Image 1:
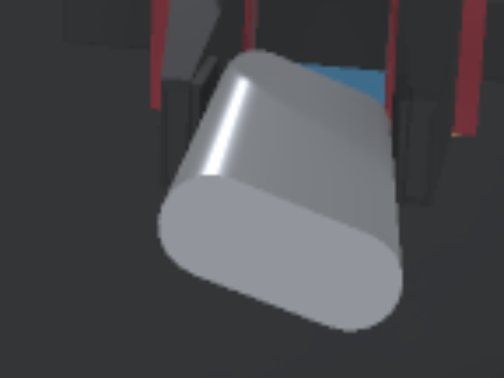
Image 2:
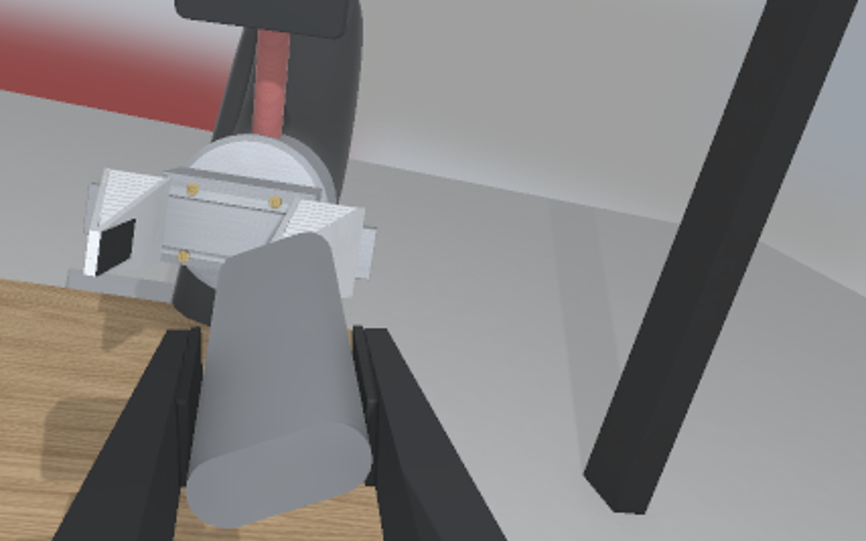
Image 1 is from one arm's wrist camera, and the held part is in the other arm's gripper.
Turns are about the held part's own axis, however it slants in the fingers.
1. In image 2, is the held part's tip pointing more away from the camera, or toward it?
Away
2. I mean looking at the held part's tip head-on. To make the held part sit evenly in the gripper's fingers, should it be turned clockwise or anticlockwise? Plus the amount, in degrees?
Anticlockwise, 19°
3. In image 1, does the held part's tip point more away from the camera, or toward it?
Toward
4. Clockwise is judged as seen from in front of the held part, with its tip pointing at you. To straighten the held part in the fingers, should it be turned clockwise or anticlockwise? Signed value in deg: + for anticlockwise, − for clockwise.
19
